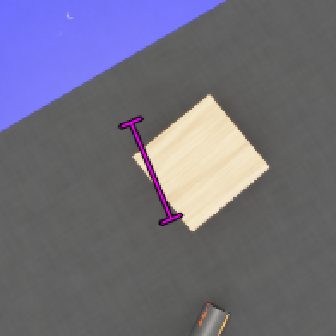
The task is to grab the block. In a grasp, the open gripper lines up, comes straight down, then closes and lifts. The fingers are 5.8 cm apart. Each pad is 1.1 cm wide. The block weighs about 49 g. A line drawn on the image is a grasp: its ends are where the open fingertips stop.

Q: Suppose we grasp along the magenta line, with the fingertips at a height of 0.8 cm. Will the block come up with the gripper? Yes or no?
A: No
